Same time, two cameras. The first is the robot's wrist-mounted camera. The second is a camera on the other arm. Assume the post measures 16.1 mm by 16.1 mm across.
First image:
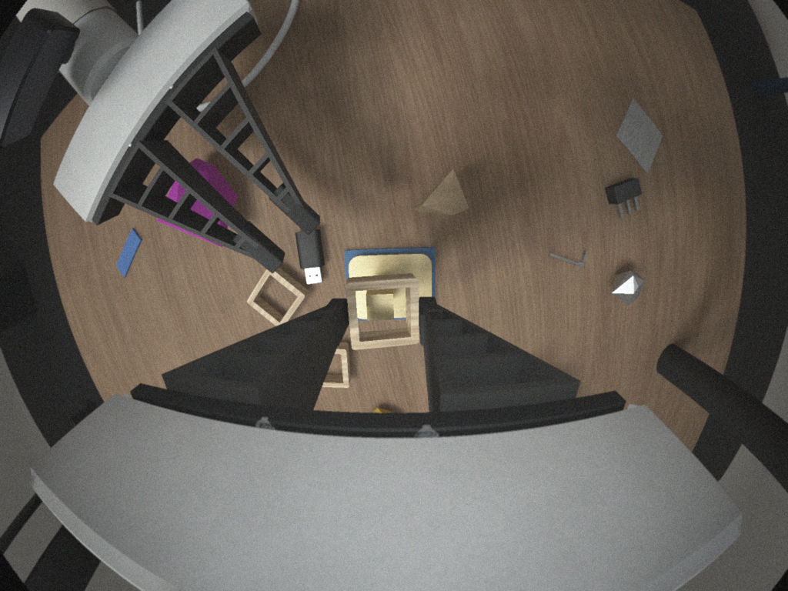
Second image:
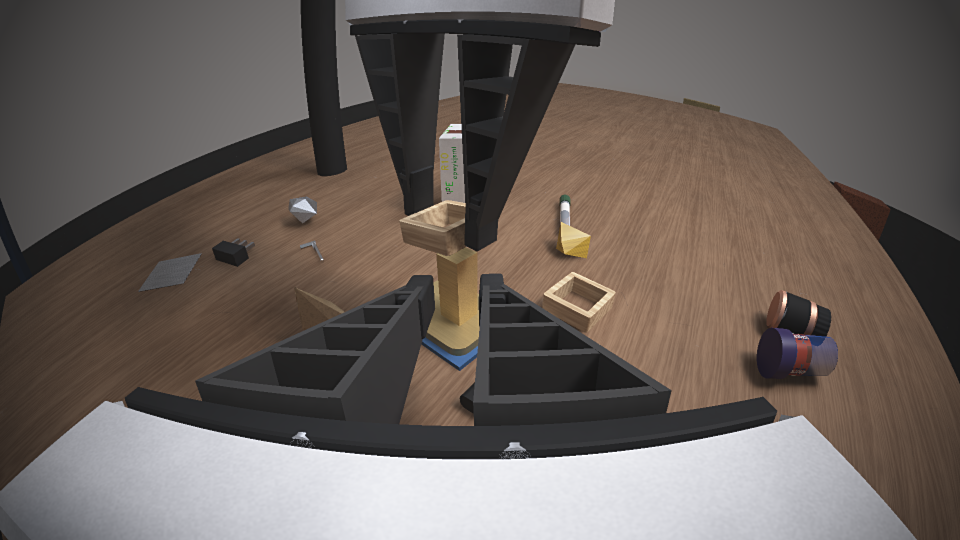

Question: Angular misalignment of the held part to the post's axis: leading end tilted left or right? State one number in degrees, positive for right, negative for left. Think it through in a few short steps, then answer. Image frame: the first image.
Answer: Leading end at (381, 307)
10 mm back along its center line: (383, 313)
If it were straight, that would be at (380, 313)
The difference has a component of 2.8 px right
At about 1.94 px/mm, that's 2.8 / 1.94 = 1.4 mm
Its tail end leans asin(1.4 / 10) = 8° that way, so its leading end points left
So: -8

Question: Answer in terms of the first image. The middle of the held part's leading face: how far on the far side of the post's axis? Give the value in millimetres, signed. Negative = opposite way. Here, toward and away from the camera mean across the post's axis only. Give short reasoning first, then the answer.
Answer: The first image: leading end at (381, 307), post at (380, 307)
The second image: leading end at (449, 236), post at (456, 253)
Let g be the gap along the axis, d the offset away from the first image's camera, and s the offset to the right in the first image
s ≈ 0.8 mm
In the first image it looks -0.2 mm out along the axis: 0.32 g + 0.95 d - 0.01 s = -0.2
In the second image it looks 9.0 mm out along the axis: 0.86 g + 0.31 d + 0.41 s = 9.0
Solving: g = 11.6 mm, d = -4.1 mm
So: -4.1
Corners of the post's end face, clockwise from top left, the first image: (365, 294), (393, 293), (394, 319), (367, 320)
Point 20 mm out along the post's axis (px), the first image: (379, 319)
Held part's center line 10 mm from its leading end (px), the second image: (446, 219)
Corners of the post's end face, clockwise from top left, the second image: (436, 253), (456, 242), (477, 252), (456, 264)
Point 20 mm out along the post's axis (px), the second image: (455, 220)
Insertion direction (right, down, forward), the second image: [0.00, 0.83, 0.55]
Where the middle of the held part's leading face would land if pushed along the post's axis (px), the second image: (450, 255)
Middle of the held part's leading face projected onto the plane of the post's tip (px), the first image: (381, 301)

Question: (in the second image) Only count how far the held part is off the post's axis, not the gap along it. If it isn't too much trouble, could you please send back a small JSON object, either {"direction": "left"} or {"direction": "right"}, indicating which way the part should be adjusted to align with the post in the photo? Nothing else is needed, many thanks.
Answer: {"direction": "right"}

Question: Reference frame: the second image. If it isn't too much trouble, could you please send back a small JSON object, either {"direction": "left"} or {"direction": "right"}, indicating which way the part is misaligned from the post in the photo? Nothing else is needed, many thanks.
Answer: {"direction": "left"}
